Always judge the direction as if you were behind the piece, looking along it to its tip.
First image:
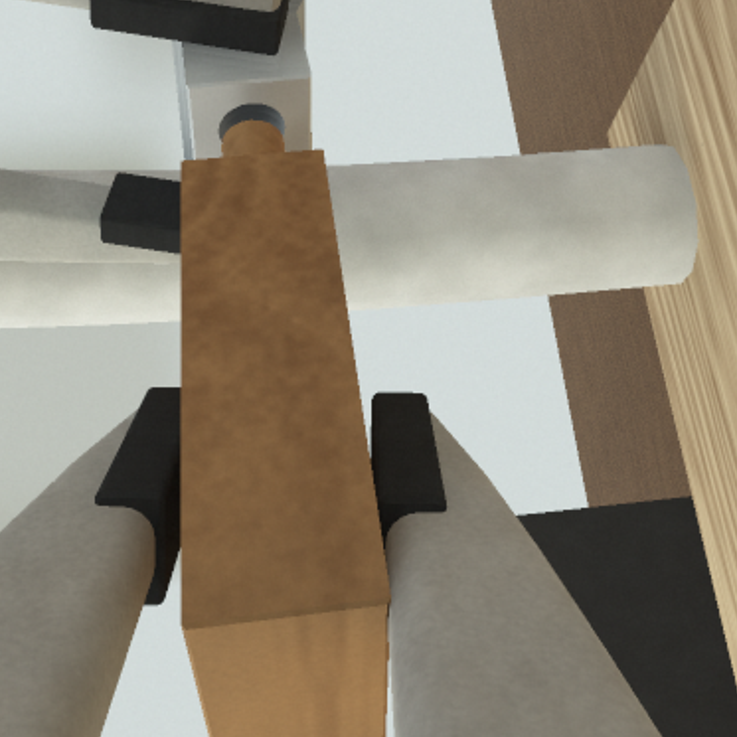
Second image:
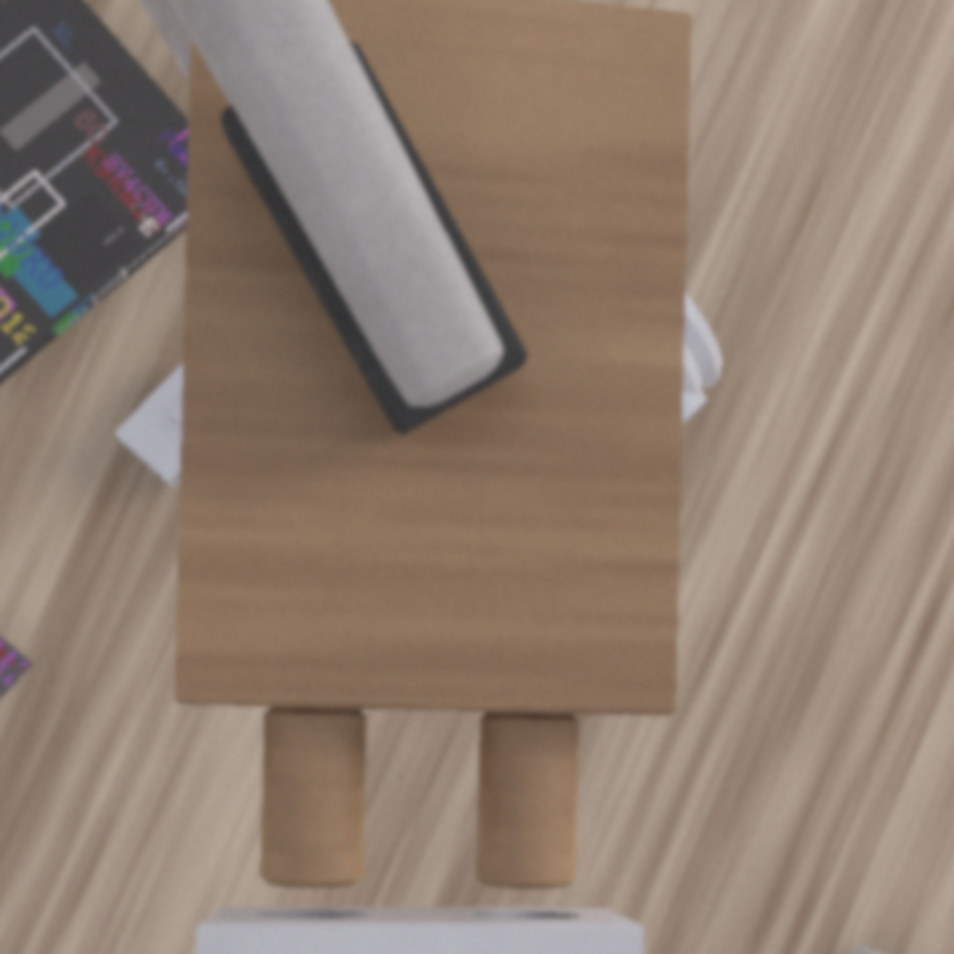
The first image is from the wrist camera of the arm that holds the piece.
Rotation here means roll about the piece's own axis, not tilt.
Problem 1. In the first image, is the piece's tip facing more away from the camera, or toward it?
away
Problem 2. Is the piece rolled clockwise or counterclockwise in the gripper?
counterclockwise
